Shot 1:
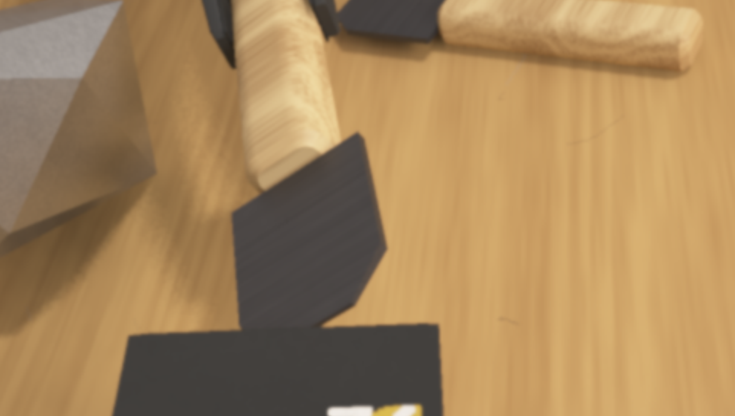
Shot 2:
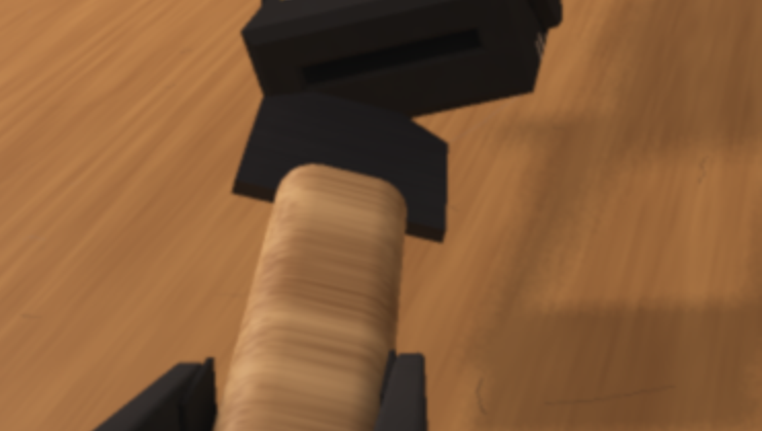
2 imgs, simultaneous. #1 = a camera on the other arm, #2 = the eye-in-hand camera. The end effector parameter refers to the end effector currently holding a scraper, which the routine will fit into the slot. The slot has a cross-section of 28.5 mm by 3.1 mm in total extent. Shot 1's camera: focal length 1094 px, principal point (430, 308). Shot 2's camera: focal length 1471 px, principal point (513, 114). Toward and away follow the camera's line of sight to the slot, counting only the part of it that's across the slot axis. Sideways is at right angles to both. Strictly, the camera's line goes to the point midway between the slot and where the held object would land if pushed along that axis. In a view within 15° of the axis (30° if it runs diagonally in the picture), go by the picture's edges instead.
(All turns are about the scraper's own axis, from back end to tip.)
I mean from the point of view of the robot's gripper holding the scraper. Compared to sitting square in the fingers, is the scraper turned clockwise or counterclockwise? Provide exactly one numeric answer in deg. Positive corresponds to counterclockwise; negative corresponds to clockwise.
-18

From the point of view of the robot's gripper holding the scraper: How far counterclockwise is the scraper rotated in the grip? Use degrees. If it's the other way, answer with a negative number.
-18

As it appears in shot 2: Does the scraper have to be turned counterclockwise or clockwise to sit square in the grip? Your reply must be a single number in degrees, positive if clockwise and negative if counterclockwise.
-18
